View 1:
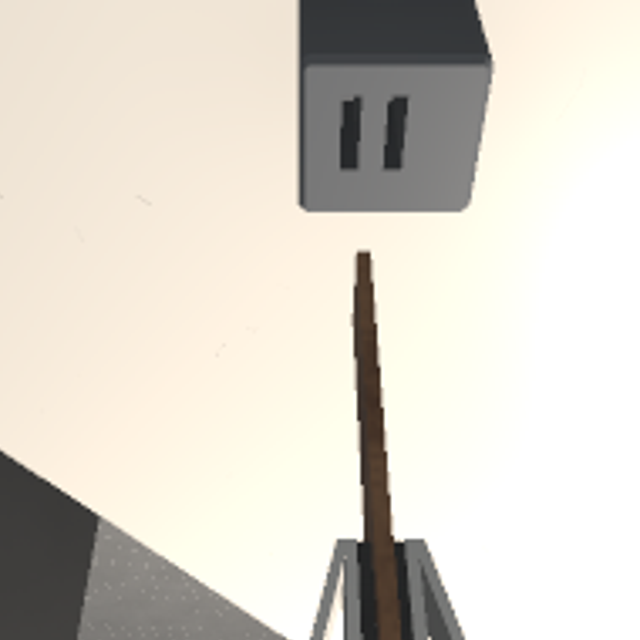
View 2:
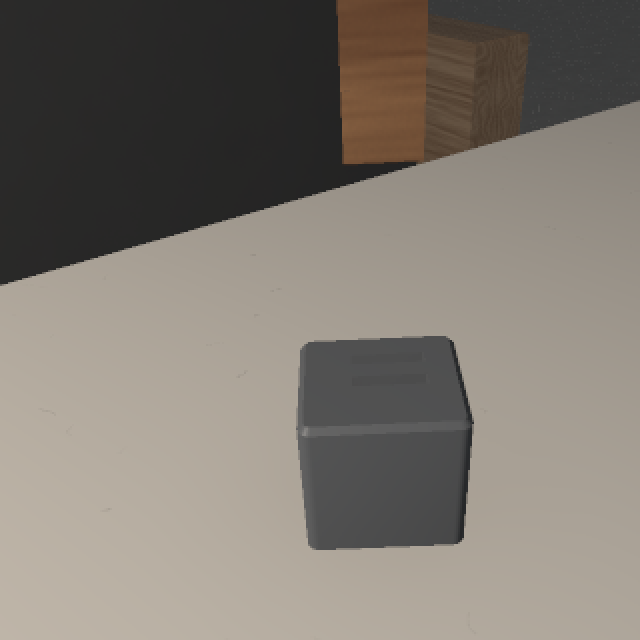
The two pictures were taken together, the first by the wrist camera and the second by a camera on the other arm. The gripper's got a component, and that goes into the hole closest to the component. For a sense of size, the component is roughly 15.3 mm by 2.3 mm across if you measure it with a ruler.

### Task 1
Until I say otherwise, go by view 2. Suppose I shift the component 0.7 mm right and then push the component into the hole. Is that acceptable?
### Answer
Yes. It's already straight, so go ahead.
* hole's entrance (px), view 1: (350, 134)
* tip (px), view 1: (361, 285)
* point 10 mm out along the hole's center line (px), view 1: (352, 163)
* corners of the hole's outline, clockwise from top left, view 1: (342, 96), (362, 96), (358, 170), (339, 170)
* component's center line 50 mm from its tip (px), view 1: (378, 551)
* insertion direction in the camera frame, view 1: [0.00, -0.74, 0.67]
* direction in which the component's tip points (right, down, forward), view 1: [0.00, -0.74, 0.67]
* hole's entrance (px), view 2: (387, 358)
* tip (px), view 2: (383, 161)
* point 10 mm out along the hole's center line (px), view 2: (387, 319)
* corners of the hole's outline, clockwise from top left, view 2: (350, 355), (423, 352), (425, 361), (350, 364)
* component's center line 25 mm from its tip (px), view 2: (382, 9)
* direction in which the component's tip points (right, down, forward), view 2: [0.04, 0.76, 0.65]
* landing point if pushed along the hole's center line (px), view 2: (384, 359)
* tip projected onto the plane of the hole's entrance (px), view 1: (351, 137)
